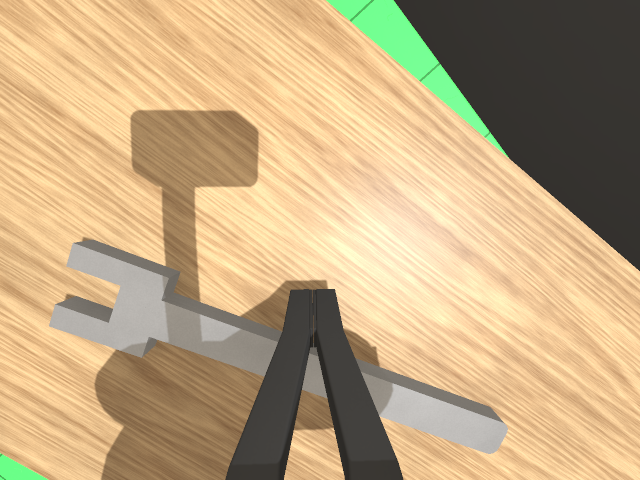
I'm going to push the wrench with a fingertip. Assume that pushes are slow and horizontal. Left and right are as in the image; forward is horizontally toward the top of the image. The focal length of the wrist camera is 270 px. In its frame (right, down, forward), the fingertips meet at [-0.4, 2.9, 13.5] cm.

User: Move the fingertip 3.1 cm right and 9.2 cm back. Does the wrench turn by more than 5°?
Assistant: Yes

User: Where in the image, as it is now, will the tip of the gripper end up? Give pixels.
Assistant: [370, 458]

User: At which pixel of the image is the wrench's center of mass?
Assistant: [277, 354]
